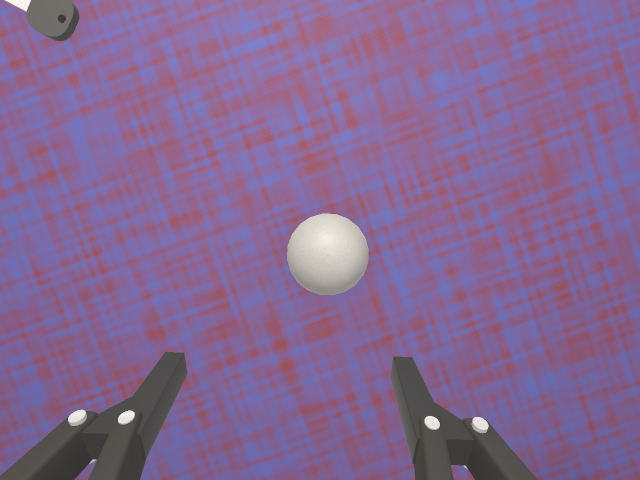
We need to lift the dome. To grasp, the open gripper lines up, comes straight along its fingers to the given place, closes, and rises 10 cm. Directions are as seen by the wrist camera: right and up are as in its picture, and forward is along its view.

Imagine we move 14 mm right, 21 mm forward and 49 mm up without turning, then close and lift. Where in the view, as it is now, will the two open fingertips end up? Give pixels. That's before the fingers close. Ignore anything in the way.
[234, 242] and [412, 247]

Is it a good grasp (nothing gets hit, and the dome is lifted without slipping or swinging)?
Yes.
